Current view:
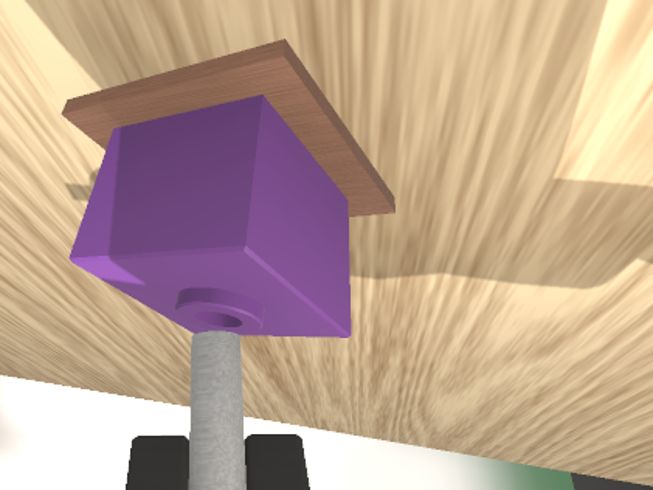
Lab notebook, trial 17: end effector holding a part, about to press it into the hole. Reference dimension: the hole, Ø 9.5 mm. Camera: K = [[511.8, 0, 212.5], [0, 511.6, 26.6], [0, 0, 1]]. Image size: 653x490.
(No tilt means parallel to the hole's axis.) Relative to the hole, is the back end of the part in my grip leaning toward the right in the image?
Yes
